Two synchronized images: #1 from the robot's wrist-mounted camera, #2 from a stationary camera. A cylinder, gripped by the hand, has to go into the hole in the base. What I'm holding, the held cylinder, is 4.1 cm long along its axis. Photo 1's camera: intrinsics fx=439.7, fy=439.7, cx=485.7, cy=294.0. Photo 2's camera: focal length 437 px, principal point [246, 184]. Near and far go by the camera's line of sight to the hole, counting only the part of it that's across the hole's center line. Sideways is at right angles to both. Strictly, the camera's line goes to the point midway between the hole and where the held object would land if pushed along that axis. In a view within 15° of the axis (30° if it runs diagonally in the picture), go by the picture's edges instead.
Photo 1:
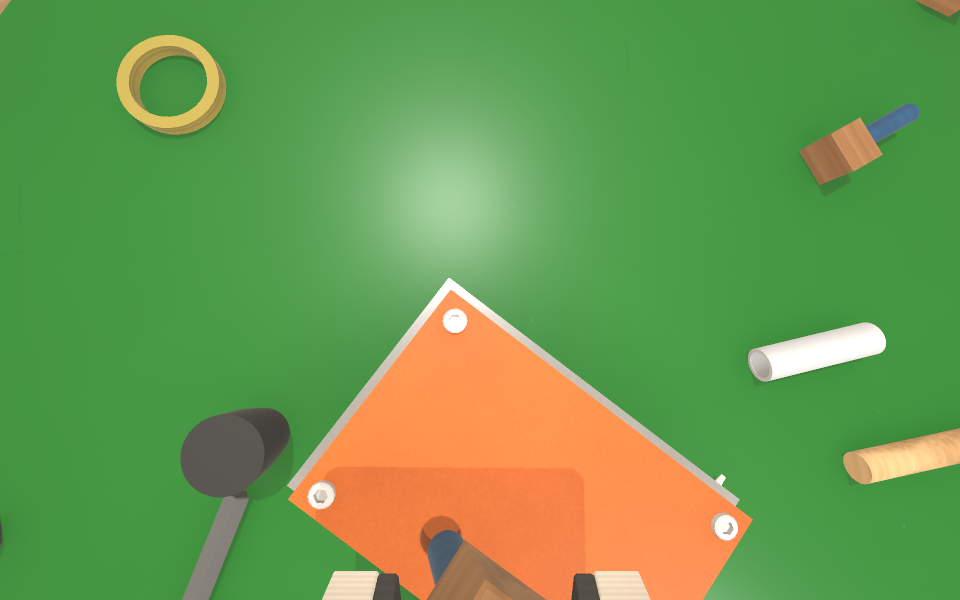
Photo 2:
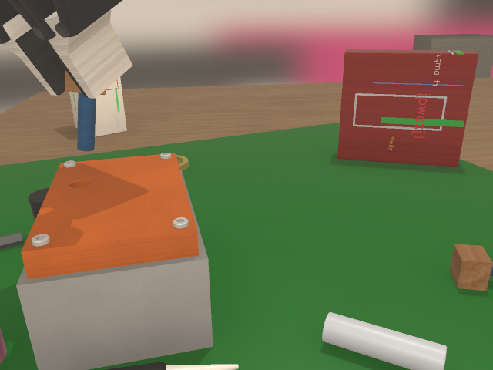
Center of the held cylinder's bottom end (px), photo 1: [446, 550]
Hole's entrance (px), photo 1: [440, 537]
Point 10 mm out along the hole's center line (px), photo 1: [438, 560]
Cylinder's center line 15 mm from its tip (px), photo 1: [459, 585]
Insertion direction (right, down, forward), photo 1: [-0.07, 0.09, 0.99]
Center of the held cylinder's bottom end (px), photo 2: [85, 148]
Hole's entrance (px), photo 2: [80, 183]
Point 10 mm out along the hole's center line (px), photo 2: [76, 163]
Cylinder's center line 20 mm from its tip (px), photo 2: [86, 106]
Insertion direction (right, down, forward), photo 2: [0.01, 0.92, 0.39]
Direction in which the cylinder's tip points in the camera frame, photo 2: [-0.17, 0.90, 0.40]
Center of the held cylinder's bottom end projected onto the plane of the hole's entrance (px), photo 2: [91, 181]
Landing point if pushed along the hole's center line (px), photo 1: [447, 516]

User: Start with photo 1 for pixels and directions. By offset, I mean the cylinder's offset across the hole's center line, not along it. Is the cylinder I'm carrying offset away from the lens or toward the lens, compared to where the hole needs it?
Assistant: It's offset toward the lens.

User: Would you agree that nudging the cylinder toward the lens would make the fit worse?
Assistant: Yes

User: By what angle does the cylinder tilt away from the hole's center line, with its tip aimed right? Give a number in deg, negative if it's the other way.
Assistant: -8.6

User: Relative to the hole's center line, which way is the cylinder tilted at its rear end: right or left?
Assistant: Right

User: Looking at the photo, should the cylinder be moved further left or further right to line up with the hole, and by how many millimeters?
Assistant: Further left, 1.4 mm

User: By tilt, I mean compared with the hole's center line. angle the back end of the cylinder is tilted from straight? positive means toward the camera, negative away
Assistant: +6.3°

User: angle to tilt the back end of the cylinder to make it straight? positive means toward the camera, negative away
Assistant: -6.3°
